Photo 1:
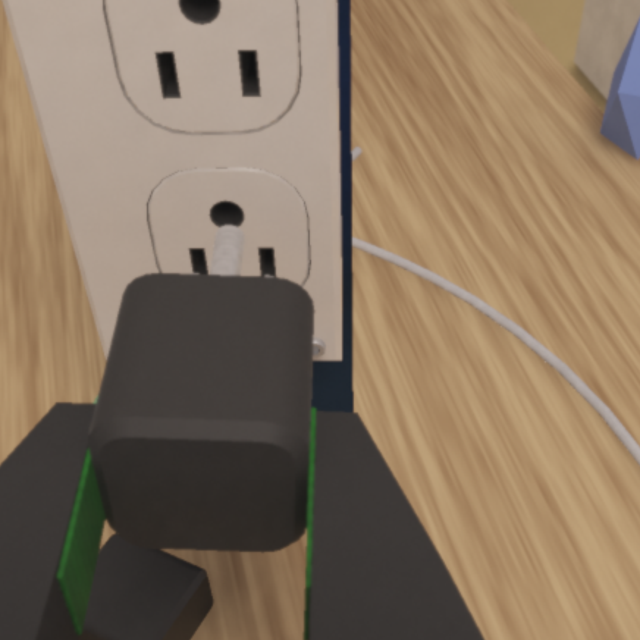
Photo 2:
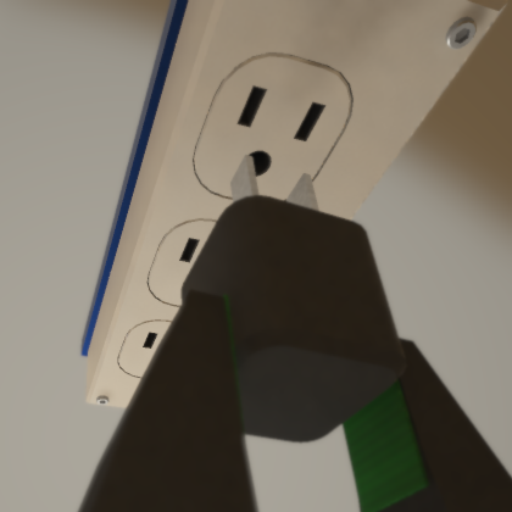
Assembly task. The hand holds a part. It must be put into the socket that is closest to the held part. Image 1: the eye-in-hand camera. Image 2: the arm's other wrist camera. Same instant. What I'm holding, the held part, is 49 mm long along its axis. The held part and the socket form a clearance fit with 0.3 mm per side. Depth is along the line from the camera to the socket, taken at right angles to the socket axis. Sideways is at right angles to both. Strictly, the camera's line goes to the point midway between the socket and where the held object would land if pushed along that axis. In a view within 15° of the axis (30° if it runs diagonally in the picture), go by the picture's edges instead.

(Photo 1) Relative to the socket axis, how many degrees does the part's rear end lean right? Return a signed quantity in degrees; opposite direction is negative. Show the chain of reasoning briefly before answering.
Leading end at (231, 263)
30 mm back along its center line: (215, 394)
If it were straight, that would be at (215, 394)
The difference has a component of 0.0 px right
At about 6.86 px/mm, that's 0.0 / 6.86 = 0.0 mm
Its rear end leans asin(0.0 / 30) = 0° that way
Final answer: 0

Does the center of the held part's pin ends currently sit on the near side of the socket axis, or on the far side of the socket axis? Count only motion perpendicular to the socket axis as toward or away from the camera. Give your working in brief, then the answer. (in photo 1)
Photo 1: leading end at (231, 263), socket at (230, 242)
Photo 2: leading end at (256, 199), socket at (269, 138)
Let g be the gap along the axis, d the offset away from photo 1's camera, and s the offset to the right in photo 1
s ≈ 0.7 mm
In photo 1 it looks 3.5 mm out along the axis: 0.62 g + 0.79 d = 3.5
In photo 2 it looks 9.9 mm out along the axis: 0.57 g - 0.54 d - 0.62 s = 9.9
Solving: g = 12.8 mm, d = -5.6 mm
Final answer: Near side

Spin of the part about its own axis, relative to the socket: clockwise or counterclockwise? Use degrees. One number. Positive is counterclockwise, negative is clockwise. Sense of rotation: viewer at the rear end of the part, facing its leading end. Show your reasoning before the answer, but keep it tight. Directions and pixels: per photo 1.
Across its leading end, its midline runs from (189, 262) to (274, 265)
Matched to the socket, that would run from (189, 264) to (273, 263)
So it's rolled about 4° clockwise
Final answer: -4

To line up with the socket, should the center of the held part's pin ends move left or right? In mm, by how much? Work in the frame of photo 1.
Left, 0.7 mm
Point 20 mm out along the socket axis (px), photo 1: (220, 316)
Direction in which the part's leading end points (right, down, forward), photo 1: [0.02, -0.75, 0.66]
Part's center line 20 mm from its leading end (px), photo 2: (269, 270)
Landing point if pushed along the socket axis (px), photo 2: (250, 159)
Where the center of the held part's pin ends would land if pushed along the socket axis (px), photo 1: (237, 217)

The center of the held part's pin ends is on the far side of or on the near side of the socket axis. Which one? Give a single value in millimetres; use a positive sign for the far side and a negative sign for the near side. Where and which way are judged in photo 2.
+3.3

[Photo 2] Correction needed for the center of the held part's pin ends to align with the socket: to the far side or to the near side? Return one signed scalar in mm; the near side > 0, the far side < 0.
+3.3
